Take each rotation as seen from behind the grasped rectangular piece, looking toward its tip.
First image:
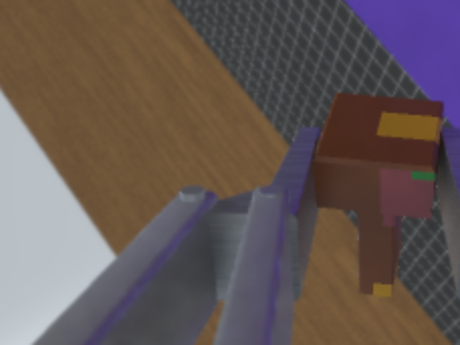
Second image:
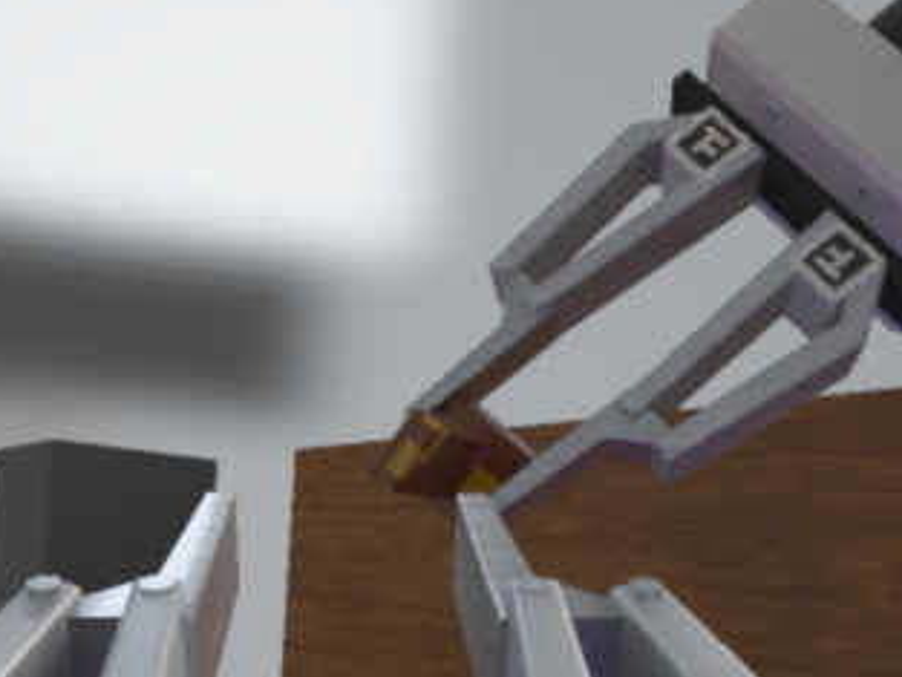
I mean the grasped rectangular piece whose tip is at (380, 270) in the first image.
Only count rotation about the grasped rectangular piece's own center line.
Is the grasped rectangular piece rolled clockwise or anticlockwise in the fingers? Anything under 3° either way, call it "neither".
clockwise
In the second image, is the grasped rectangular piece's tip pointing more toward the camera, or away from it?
toward
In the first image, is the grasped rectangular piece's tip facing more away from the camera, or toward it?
away
